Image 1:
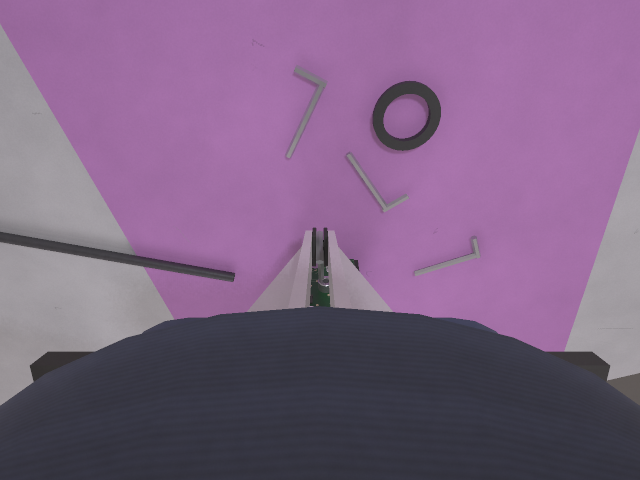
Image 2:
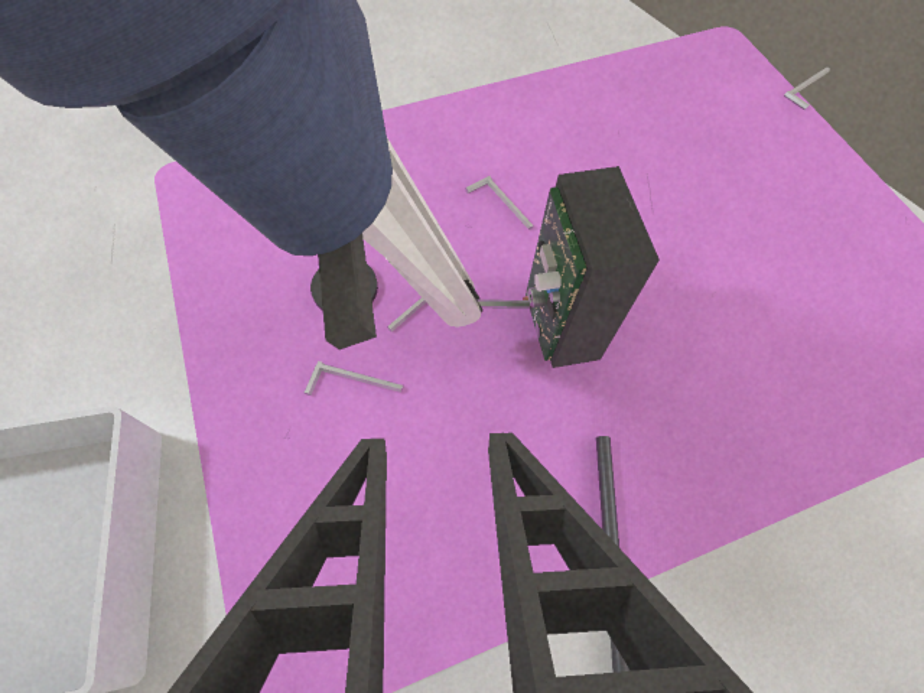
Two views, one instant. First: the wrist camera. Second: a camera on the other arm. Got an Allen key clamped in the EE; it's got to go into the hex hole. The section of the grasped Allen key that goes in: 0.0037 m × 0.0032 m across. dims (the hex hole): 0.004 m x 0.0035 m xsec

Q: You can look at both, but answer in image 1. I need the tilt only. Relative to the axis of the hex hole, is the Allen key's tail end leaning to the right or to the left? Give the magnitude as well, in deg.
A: 1 degree left
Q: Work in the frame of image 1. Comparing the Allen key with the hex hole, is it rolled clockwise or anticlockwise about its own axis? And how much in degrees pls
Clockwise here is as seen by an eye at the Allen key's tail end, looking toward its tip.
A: Hard to tell from this view: probably between 25 degrees clockwise and 27 degrees anticlockwise. I'd look again from closer, or from another side.
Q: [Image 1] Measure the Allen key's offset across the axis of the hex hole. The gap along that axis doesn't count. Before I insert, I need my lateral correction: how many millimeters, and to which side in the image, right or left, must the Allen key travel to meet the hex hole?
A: 2.5 mm, right
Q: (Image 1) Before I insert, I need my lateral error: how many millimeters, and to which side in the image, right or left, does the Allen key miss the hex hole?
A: 2.5 mm, left
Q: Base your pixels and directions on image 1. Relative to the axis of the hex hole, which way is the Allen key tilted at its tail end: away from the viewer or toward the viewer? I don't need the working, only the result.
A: Toward
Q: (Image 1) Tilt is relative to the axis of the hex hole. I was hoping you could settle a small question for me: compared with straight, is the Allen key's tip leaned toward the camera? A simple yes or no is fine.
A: No
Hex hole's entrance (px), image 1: (325, 280)
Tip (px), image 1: (321, 277)
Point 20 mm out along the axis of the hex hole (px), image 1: (326, 251)
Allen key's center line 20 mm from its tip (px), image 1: (320, 258)
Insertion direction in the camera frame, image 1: [0.00, 0.82, 0.57]
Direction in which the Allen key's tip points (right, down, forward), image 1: [0.02, 0.56, 0.83]
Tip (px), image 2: (528, 304)
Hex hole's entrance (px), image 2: (530, 297)
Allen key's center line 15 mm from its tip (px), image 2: (497, 304)
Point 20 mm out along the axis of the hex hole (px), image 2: (484, 305)
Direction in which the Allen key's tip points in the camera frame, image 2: [0.91, -0.02, 0.42]
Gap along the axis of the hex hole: 1.3 mm
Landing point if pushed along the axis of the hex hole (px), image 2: (531, 304)
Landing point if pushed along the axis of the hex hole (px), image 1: (321, 279)
